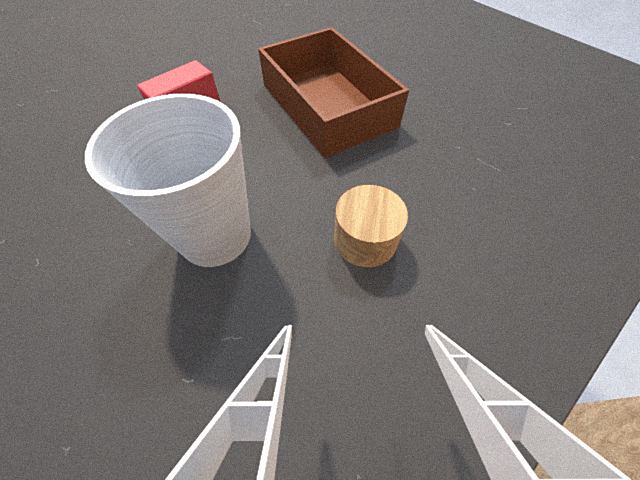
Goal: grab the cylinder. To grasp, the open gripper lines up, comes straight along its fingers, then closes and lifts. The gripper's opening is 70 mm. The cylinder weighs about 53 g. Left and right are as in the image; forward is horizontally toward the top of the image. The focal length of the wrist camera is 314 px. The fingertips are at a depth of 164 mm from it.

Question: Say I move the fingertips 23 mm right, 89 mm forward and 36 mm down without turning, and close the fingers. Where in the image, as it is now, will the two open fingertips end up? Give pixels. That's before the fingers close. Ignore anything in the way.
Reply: (330, 228) and (421, 228)

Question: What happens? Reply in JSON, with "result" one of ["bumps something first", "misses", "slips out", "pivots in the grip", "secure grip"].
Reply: {"result": "secure grip"}
